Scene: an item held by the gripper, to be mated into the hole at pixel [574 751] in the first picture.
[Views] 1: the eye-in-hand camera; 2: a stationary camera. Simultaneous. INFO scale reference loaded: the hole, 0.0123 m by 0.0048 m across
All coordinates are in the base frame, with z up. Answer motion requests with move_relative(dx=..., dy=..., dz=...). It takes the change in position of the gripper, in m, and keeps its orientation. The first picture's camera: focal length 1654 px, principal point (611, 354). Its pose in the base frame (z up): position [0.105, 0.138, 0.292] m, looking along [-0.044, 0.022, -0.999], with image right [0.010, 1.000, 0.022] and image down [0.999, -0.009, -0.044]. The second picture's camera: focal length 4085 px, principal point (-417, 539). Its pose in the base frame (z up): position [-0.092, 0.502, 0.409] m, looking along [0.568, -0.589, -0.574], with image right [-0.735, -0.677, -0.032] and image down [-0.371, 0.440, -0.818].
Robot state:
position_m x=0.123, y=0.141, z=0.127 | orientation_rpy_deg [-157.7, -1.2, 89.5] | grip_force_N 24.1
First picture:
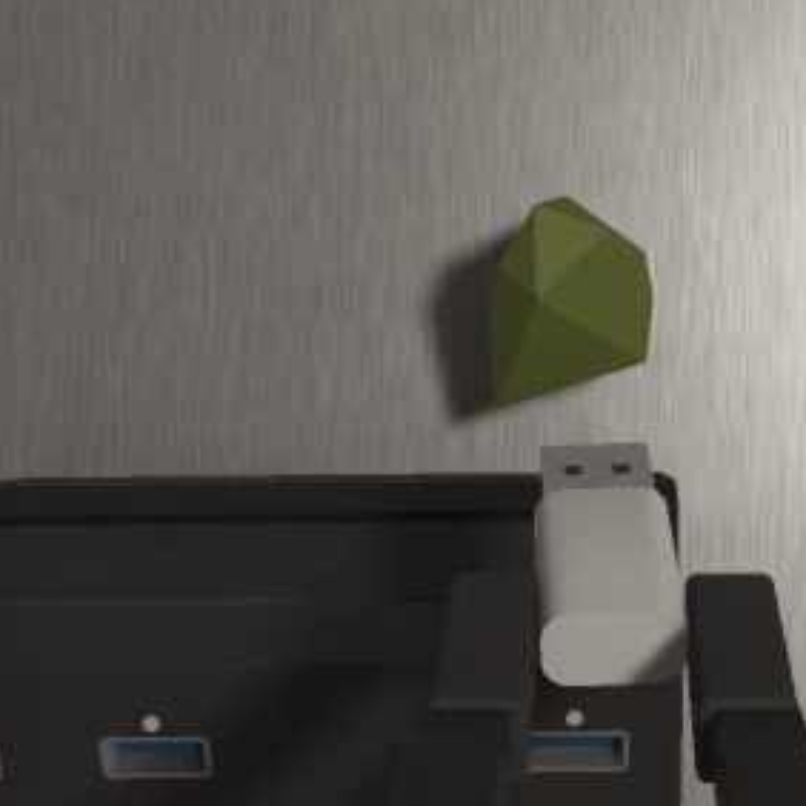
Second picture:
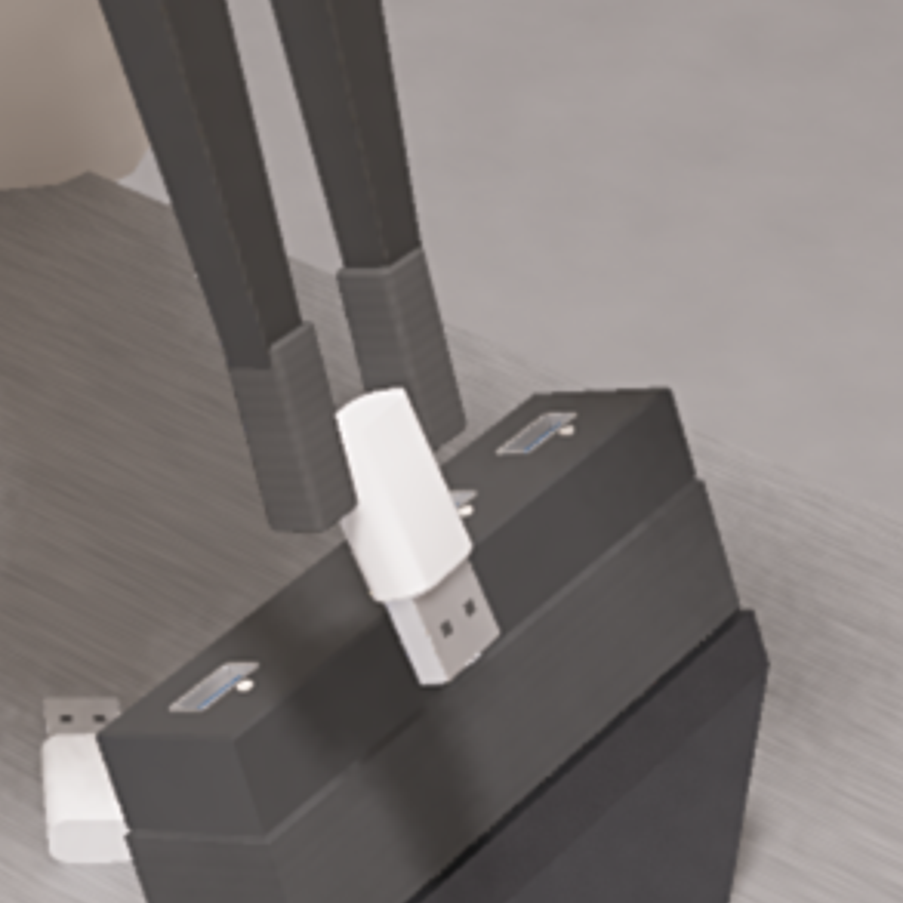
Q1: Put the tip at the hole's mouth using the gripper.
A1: move_relative(dx=0.037, dy=-0.002, dz=-0.024)
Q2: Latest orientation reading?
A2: [-157.7, -1.2, 89.5]
